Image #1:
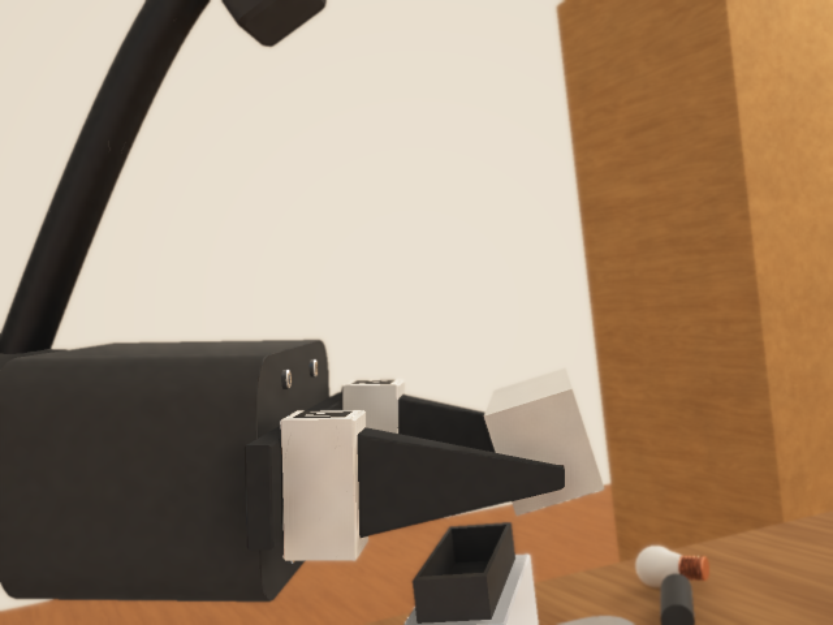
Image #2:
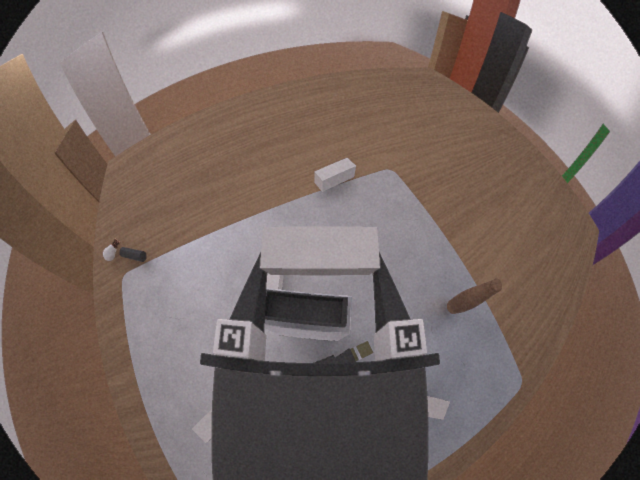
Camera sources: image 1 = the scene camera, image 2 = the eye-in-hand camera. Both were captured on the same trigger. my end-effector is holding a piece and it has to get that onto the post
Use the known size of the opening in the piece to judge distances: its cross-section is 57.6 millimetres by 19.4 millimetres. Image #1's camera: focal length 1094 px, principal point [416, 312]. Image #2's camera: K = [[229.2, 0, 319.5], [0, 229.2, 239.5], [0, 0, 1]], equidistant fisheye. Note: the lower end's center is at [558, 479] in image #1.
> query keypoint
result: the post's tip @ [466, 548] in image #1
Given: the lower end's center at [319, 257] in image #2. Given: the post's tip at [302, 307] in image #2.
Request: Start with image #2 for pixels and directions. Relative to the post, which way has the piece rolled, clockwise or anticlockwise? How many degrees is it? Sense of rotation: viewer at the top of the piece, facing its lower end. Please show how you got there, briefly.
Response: Across its lower end, its midline runs from [271, 257] to [368, 257]
Matched to the post, that would run from [271, 253] to [368, 261]
So it's rolled about 5° anticlockwise
Answer: 5° anticlockwise

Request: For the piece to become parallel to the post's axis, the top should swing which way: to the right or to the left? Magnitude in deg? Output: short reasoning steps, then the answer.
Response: Lower end at [319, 257]
20 mm back along its center line: [319, 249]
If it were straight, that would be at [320, 242]
The difference has a component of 1.0 px to the left
At about 1.9 px/mm, that's 1.0 / 1.9 = 0.5 mm
Its top leans asin(0.5 / 20) = 1° that way, so its lower end points to the right
Answer: 1° right

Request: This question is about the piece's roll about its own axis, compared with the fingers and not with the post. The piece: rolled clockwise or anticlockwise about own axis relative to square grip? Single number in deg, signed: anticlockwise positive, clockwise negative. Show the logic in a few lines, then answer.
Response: Across its lower end, its midline runs from [271, 257] to [368, 257]
Square in the fingers, that would run from [271, 257] to [368, 257]
So it's rolled about 0°
Answer: 0

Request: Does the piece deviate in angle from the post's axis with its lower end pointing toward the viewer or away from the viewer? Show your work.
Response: If it were straight, the piece would be seen about 24° from end-on
It's seen about 12° from end-on
Its top leans 24 - 12 = 12° toward the viewer, so its lower end points away from the viewer
Answer: away

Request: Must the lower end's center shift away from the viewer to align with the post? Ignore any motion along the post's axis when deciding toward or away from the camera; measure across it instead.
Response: no

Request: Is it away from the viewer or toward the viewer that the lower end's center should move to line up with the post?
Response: toward
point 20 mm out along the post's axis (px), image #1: [457, 476]
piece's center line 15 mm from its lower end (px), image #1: [540, 425]
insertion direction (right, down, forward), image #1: [0.12, 0.99, 0.03]
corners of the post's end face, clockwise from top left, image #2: [262, 288], [348, 297], [346, 325], [257, 316]
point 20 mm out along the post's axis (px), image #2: [300, 300]
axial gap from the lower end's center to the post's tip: 18.6 mm
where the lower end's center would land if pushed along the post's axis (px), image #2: [319, 268]
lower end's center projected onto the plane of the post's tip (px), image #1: [566, 549]

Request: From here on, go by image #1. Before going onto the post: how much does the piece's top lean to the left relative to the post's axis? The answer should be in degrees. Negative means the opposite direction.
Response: +11

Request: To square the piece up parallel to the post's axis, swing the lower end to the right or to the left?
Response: left
